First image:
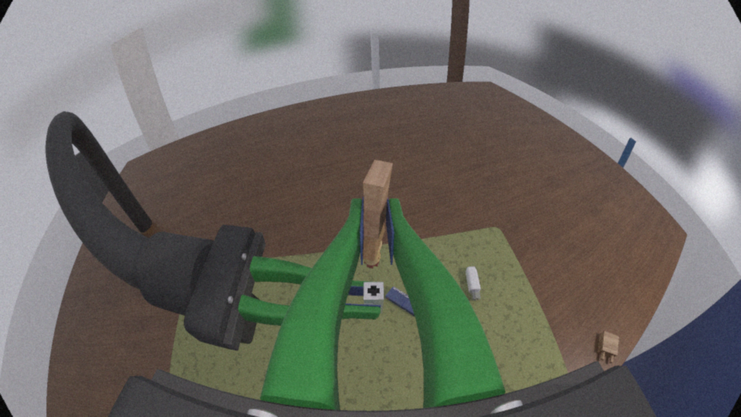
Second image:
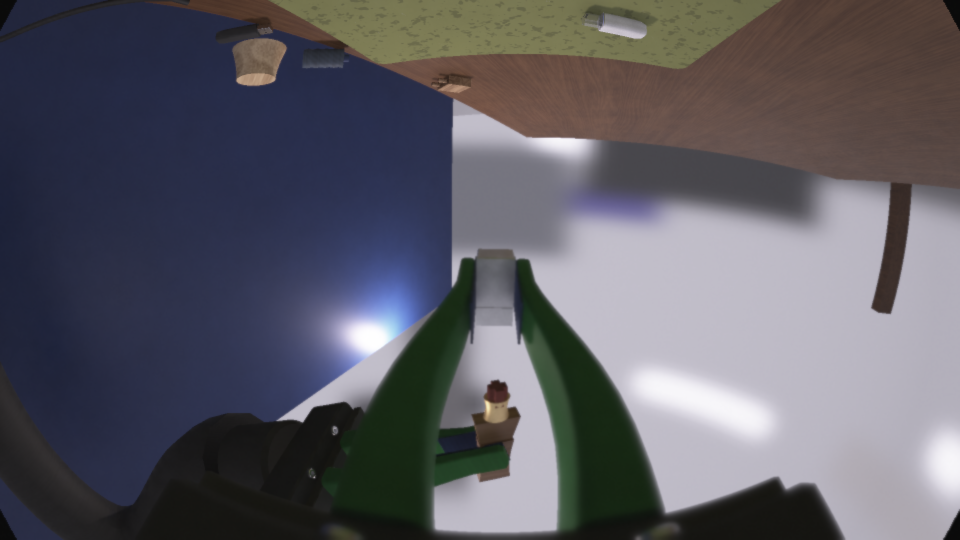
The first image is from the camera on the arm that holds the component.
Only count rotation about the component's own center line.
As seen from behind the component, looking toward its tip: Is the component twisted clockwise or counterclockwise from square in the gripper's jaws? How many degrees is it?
16° clockwise

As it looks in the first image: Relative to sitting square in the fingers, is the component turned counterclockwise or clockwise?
clockwise
